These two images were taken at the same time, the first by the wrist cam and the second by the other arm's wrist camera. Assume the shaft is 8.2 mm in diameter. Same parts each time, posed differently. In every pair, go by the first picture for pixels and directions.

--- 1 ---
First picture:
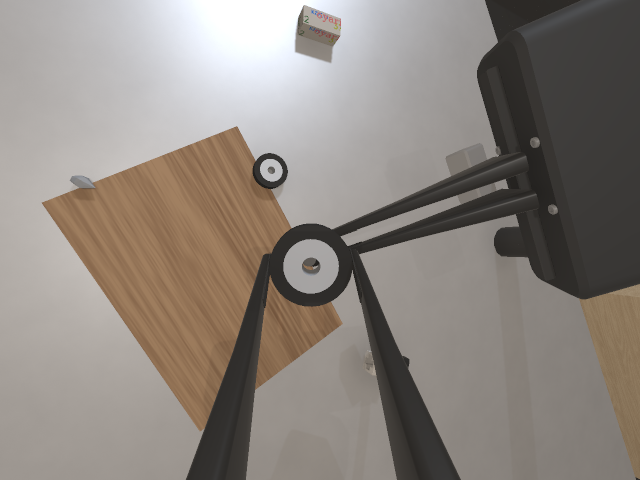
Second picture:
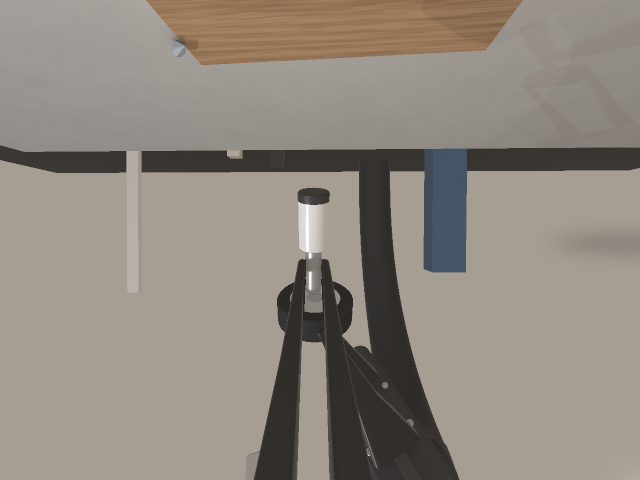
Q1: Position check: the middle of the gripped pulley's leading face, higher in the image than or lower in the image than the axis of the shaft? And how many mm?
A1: 0.4 mm lower

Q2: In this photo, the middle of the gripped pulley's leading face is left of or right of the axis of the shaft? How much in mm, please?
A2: 1.2 mm right

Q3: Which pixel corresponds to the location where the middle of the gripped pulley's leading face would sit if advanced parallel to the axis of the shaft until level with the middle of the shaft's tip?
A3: [310, 260]

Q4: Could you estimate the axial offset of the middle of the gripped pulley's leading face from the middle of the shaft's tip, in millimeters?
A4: 2.5

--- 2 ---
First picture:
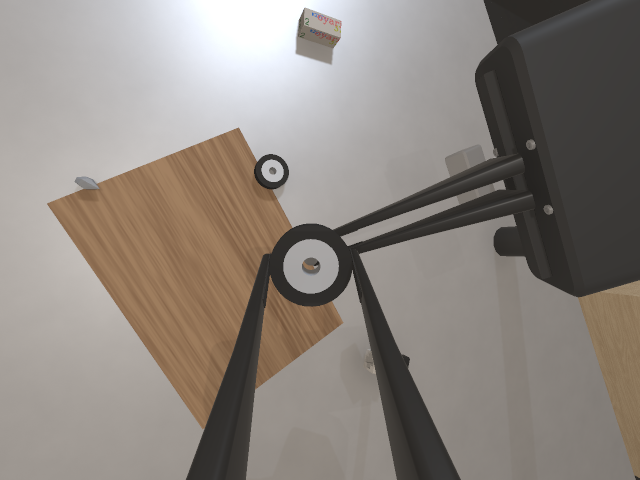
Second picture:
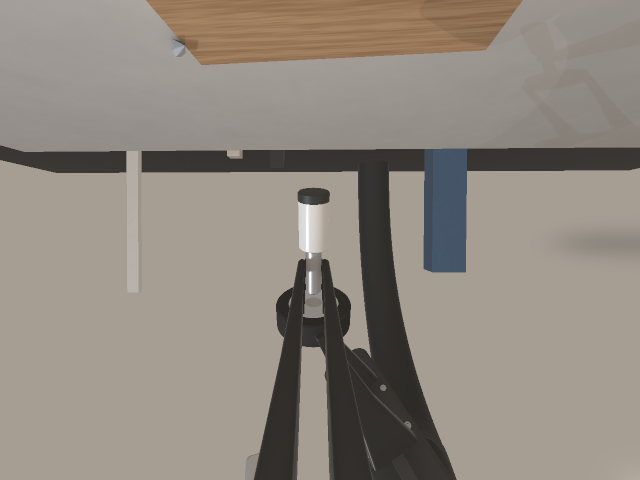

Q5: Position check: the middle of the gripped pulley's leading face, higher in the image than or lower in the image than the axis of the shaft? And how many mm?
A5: 0.0 mm

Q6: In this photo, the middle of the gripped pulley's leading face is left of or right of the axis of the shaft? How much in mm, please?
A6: 0.0 mm

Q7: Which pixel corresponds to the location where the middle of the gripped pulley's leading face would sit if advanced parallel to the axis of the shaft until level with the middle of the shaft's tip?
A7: [310, 259]

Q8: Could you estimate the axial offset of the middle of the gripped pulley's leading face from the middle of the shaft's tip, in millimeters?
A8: 6.6

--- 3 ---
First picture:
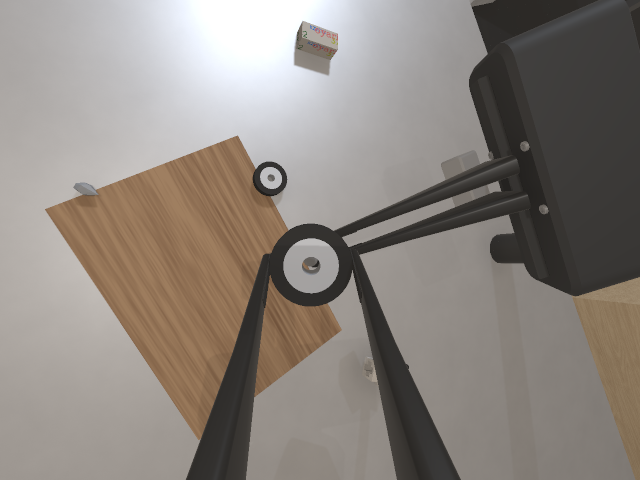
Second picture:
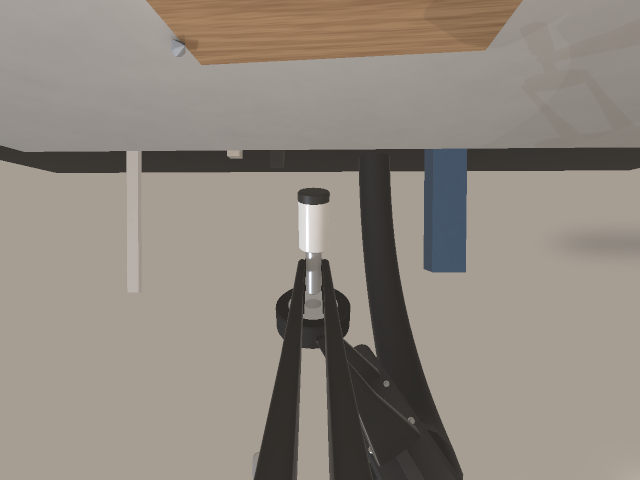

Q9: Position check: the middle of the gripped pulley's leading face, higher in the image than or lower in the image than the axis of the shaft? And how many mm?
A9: 0.2 mm higher

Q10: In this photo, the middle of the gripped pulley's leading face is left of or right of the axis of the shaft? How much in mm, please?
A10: 0.0 mm

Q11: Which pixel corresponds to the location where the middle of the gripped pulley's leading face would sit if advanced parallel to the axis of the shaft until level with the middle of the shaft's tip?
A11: [310, 259]

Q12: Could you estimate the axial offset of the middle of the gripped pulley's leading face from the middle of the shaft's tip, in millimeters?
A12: 7.5

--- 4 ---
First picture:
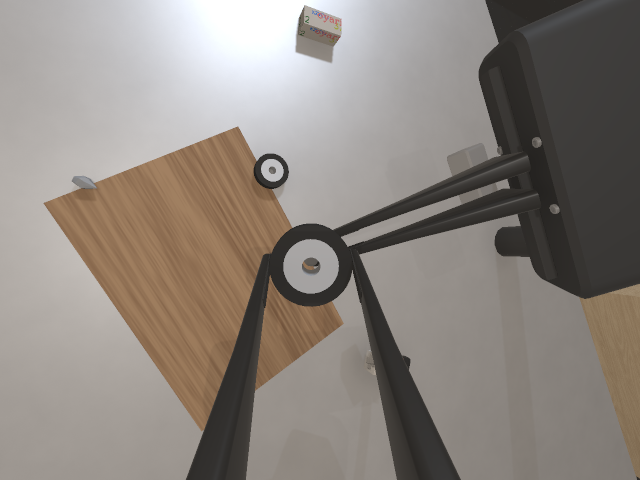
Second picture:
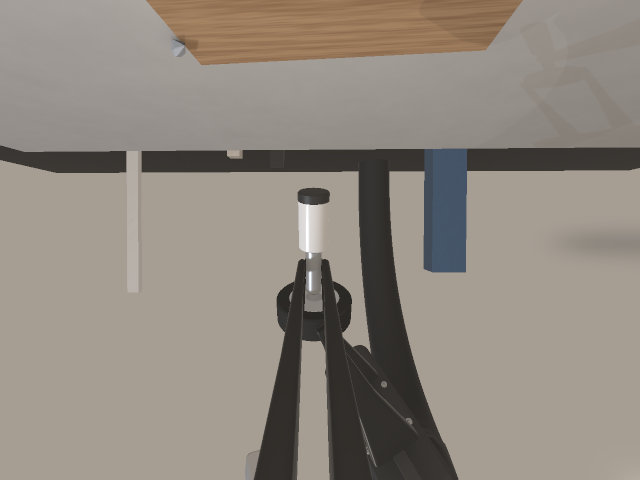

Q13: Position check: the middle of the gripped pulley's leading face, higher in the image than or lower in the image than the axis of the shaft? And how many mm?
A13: 0.4 mm lower

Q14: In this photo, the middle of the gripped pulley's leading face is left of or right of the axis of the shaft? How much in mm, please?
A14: 0.1 mm left

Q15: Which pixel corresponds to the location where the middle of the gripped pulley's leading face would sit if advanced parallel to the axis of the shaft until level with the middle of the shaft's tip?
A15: [310, 260]

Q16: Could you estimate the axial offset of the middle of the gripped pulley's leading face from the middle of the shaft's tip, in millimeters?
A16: 2.9

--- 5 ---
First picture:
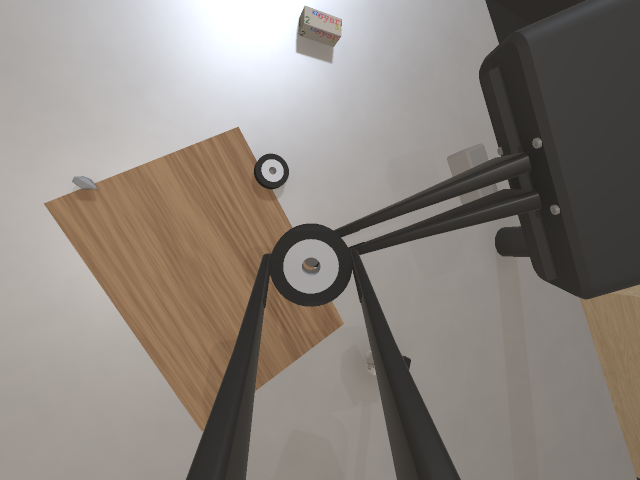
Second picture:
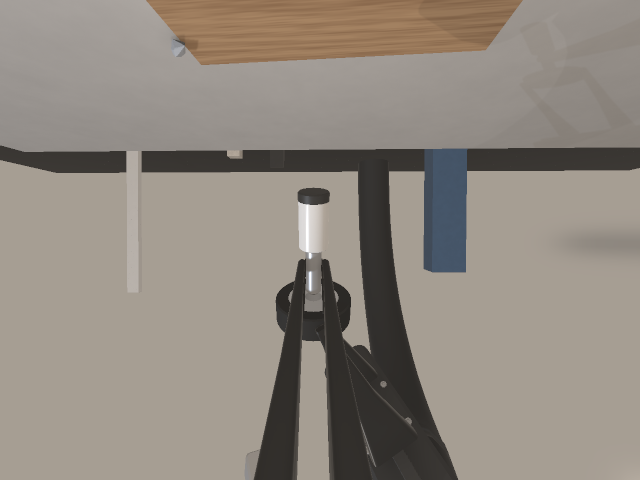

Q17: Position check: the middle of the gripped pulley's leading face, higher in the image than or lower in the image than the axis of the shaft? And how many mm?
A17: 0.1 mm lower

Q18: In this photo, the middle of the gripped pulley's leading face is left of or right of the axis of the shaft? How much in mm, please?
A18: 0.3 mm left

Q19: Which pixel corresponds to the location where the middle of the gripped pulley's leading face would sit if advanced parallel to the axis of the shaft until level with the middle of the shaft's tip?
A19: [310, 260]

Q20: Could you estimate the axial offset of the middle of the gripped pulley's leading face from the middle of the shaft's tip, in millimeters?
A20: 2.9

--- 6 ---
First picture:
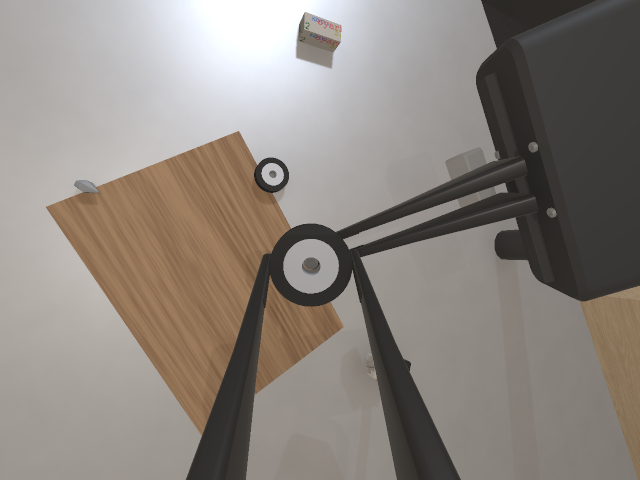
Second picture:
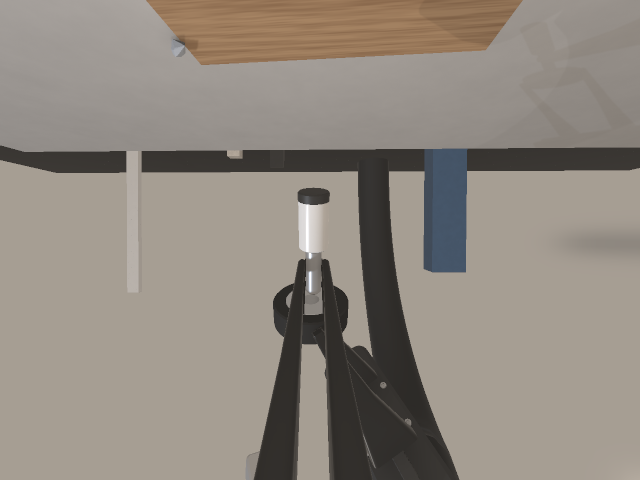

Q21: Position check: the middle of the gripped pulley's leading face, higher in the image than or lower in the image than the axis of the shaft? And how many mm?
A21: 1.5 mm higher

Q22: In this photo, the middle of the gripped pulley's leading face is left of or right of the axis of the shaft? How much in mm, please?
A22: 0.1 mm left

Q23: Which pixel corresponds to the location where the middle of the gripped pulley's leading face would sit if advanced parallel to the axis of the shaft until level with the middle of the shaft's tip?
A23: [310, 260]

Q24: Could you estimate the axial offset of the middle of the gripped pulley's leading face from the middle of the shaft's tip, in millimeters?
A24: 4.4
